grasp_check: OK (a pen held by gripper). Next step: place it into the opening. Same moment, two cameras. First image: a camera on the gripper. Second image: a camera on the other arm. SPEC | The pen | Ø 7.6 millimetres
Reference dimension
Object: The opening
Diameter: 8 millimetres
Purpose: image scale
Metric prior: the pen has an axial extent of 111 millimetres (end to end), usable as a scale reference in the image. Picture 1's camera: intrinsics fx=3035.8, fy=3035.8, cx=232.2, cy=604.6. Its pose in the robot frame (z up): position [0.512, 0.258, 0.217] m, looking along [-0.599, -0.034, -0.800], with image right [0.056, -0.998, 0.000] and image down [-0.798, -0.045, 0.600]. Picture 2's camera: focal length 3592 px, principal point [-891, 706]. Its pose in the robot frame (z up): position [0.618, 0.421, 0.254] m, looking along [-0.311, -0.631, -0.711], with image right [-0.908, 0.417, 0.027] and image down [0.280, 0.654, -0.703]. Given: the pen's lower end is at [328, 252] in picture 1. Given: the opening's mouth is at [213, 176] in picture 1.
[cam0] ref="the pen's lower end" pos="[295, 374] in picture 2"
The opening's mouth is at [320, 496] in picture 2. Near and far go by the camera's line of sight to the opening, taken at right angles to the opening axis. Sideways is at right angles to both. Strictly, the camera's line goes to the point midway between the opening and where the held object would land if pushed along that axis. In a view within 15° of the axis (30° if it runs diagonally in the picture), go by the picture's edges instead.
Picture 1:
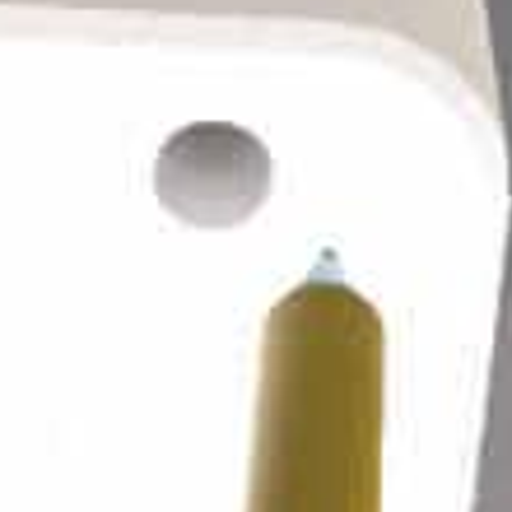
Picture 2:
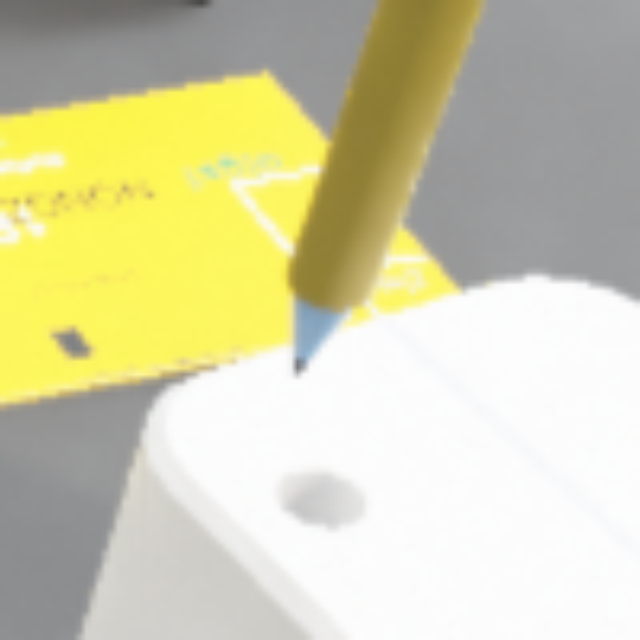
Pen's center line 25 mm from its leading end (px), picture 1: [315, 463]
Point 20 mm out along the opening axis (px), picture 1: [211, 343]
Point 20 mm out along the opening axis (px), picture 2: [383, 319]
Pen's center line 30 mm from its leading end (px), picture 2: [392, 108]
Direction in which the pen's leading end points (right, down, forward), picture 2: [-0.01, 0.65, 0.76]
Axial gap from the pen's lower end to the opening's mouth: 8.4 mm
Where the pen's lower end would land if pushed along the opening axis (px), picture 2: [271, 446]
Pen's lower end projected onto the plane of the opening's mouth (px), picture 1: [325, 185]

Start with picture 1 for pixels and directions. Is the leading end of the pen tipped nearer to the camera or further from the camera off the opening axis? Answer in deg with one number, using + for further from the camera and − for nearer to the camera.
+3

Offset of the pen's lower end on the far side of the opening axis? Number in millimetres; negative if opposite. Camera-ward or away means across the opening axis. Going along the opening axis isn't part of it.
+0.8

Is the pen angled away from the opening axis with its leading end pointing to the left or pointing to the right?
Right

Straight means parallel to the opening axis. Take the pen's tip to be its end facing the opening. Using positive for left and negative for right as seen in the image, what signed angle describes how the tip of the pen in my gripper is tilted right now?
-3°

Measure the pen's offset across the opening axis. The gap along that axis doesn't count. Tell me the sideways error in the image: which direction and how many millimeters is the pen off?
Right, 7.2 mm

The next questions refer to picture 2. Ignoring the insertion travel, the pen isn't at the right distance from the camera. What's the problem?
It's too far from the camera.

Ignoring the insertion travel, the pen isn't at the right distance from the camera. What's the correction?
Bring it closer to the camera.
